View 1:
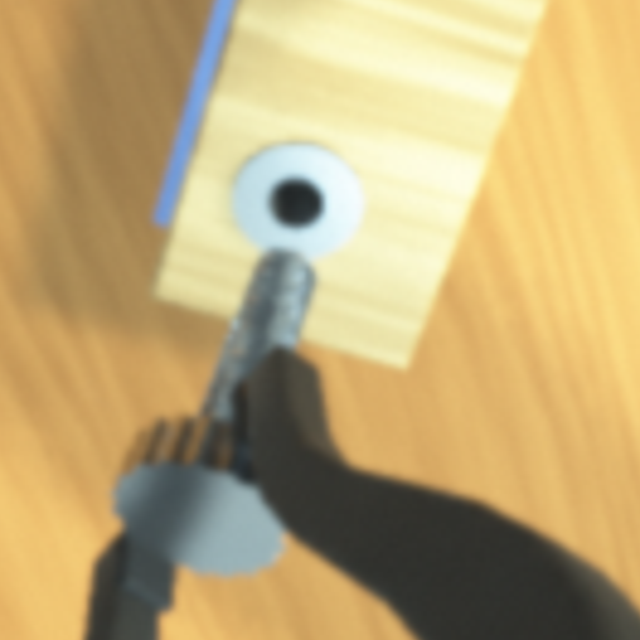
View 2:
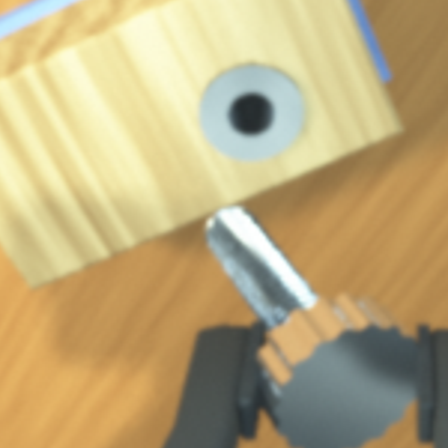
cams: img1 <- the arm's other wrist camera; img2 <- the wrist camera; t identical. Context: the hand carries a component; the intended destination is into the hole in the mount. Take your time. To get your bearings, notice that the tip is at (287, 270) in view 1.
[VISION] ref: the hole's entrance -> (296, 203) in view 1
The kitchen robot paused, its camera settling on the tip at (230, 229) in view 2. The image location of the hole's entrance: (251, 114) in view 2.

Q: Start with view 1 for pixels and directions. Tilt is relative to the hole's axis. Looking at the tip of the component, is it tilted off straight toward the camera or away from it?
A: Toward

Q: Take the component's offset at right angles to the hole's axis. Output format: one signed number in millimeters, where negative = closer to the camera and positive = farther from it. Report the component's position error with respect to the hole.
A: -6.4

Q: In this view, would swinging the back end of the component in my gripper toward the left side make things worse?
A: Yes

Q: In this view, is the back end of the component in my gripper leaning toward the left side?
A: Yes
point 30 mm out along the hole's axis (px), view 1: (281, 312)
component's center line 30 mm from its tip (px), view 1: (221, 454)
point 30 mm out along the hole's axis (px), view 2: (266, 204)
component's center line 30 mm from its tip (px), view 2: (316, 346)
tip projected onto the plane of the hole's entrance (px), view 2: (220, 134)
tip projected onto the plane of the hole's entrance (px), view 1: (302, 162)

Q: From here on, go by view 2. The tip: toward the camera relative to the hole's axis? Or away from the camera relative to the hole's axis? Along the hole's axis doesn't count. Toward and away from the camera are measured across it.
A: away

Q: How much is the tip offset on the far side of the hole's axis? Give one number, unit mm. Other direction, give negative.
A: 2.9
